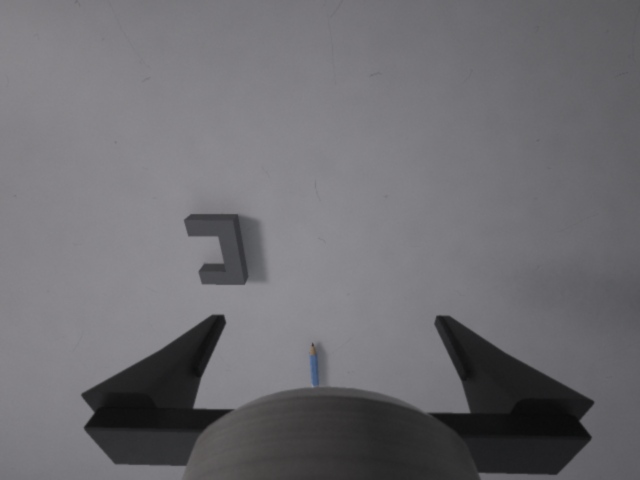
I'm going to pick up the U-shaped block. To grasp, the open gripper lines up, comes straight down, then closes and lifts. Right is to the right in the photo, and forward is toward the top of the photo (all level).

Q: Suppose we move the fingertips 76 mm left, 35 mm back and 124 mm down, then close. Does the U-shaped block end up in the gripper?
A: Yes.

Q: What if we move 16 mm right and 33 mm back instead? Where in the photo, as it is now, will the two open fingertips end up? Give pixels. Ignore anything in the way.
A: (267, 364) and (452, 366)

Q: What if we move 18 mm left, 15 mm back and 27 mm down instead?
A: (215, 300) and (379, 301)

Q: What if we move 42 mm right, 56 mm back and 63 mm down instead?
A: (319, 310) and (444, 311)

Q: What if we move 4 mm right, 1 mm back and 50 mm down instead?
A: (260, 260) and (411, 260)

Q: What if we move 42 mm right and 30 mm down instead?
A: (318, 279) and (491, 279)

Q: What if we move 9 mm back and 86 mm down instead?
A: (266, 243) and (390, 242)

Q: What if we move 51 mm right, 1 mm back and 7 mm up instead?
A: (336, 333) and (561, 334)
